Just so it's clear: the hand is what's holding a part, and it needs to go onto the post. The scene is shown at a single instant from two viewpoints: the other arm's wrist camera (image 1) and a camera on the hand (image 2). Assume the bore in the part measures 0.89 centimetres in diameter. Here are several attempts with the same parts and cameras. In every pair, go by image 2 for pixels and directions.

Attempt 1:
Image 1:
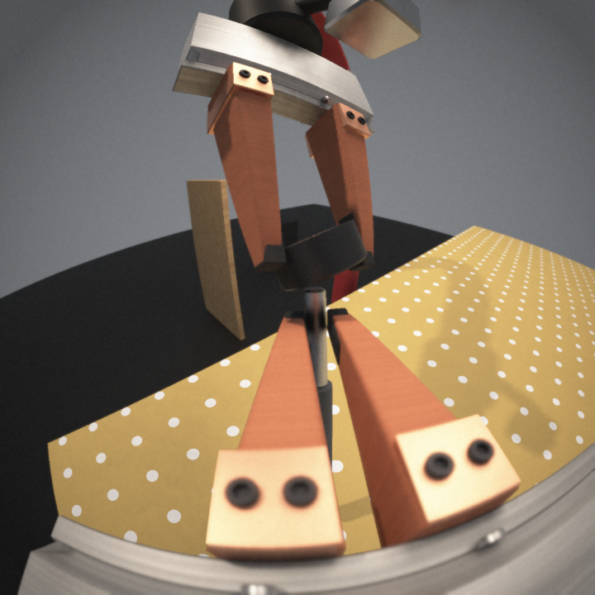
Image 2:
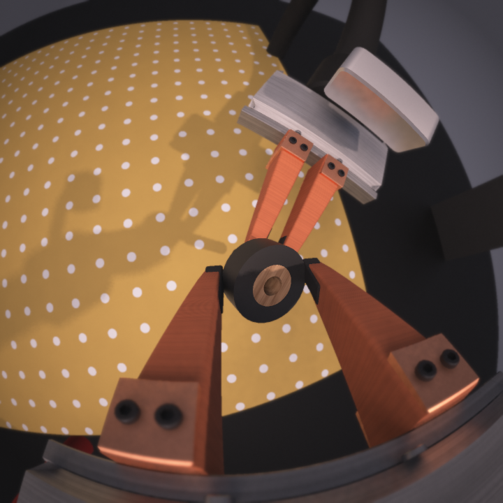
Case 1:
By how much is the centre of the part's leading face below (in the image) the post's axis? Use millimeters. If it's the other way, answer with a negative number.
-1.7
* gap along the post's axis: 6.1 mm

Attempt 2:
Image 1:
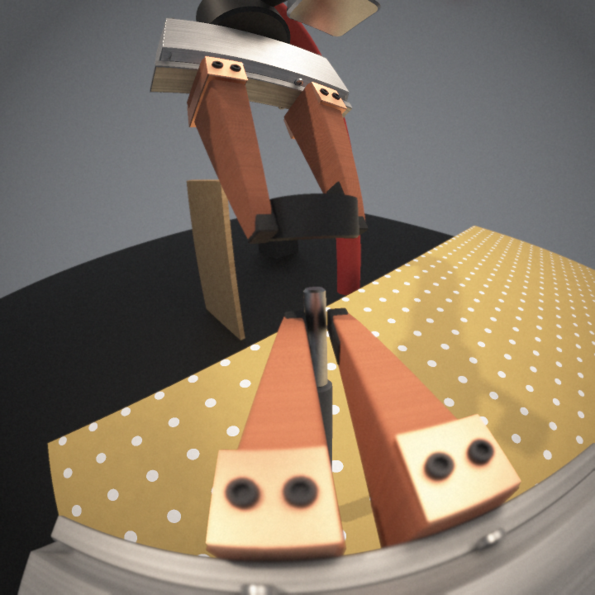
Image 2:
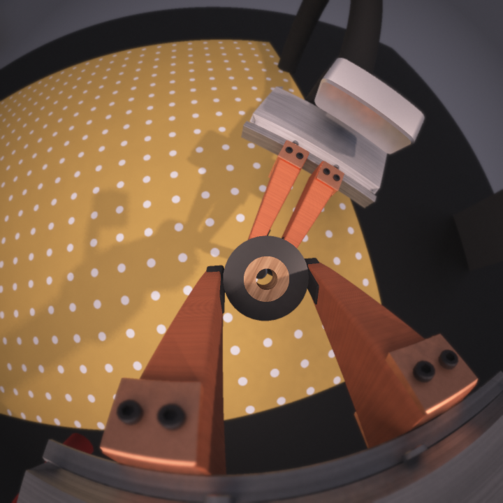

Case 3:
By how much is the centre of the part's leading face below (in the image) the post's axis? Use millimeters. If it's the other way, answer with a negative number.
0.0
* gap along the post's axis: 18.9 mm

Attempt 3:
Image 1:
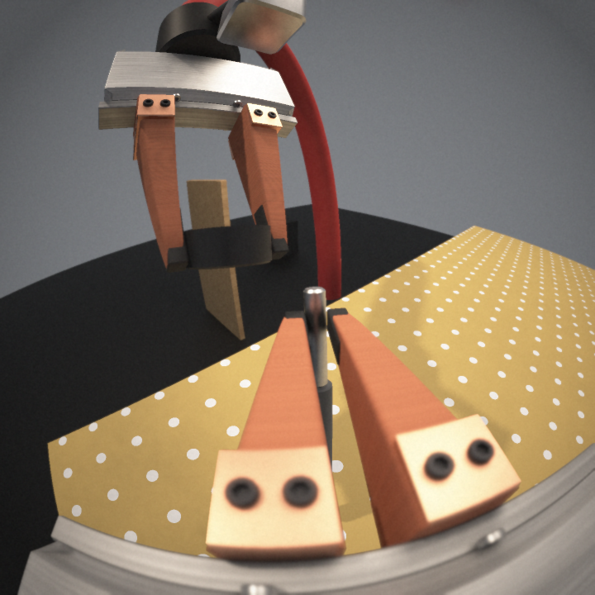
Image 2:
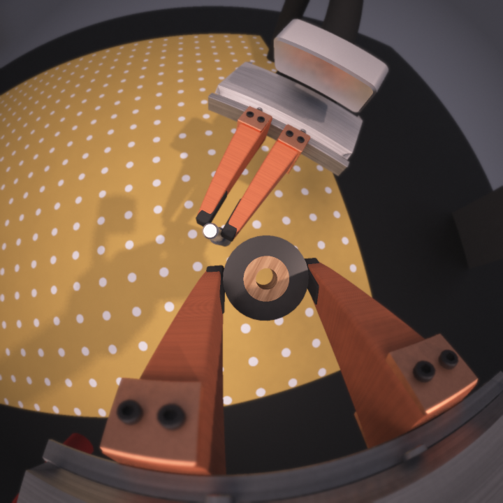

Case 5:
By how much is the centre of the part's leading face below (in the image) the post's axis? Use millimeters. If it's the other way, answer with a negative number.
21.7
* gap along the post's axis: 11.0 mm

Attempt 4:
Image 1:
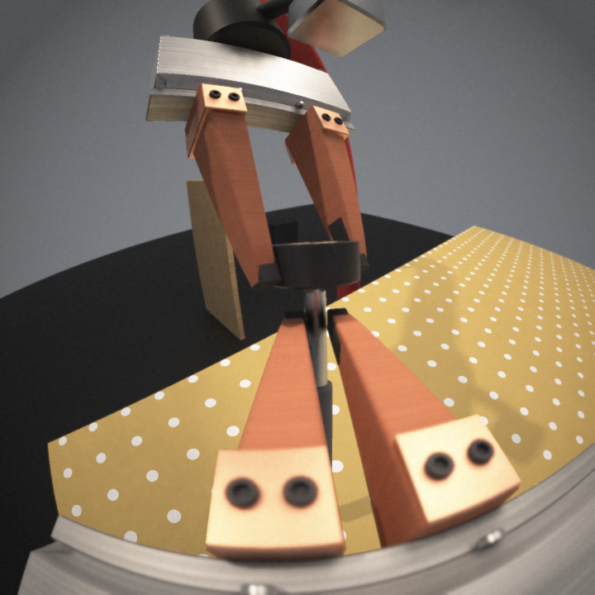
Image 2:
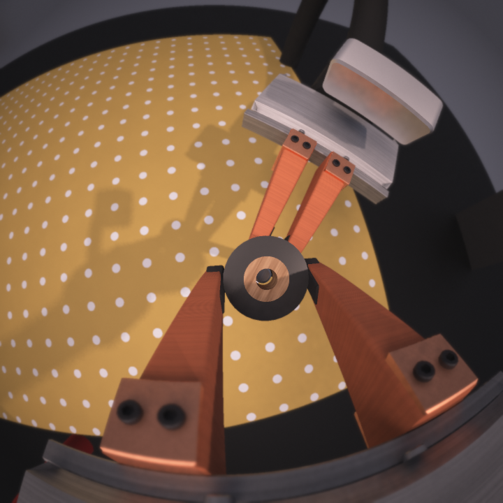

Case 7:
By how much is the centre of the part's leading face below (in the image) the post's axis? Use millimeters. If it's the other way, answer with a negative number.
0.0
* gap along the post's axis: 3.0 mm

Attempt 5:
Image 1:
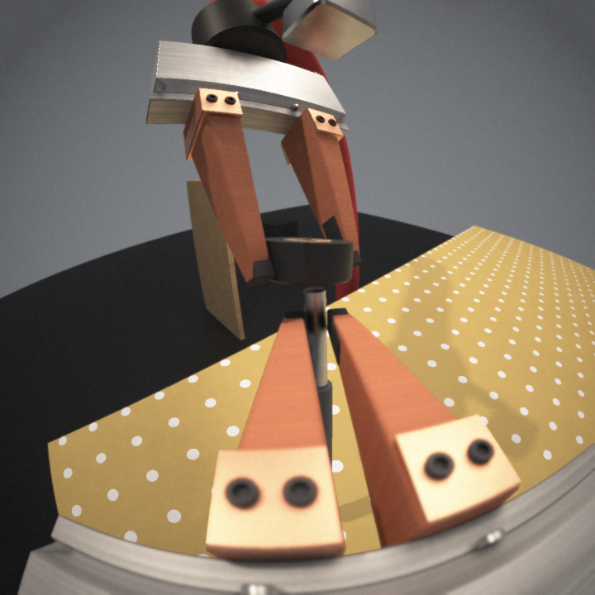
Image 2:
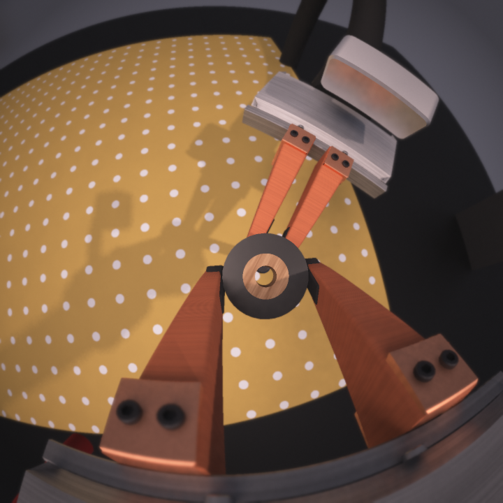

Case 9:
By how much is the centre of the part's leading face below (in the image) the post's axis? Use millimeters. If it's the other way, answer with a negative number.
4.7
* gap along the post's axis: 4.3 mm

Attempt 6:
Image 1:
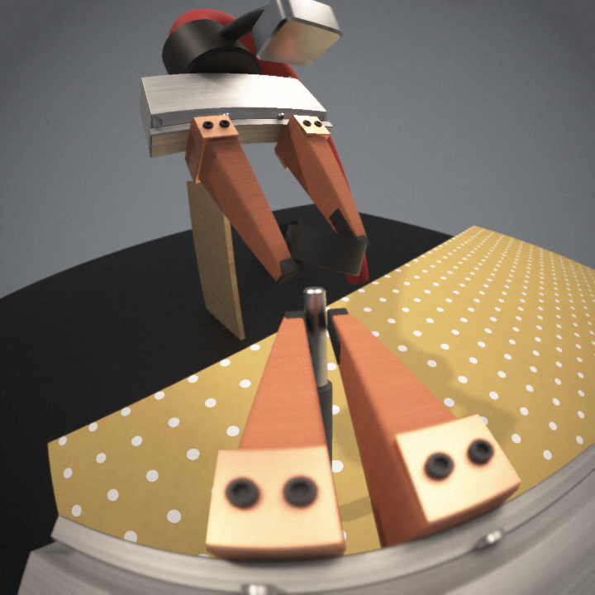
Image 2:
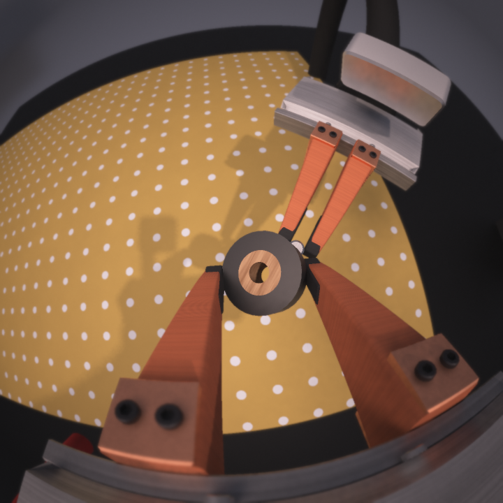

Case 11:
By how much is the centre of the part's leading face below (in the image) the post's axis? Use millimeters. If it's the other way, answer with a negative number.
13.1
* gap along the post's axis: 6.6 mm
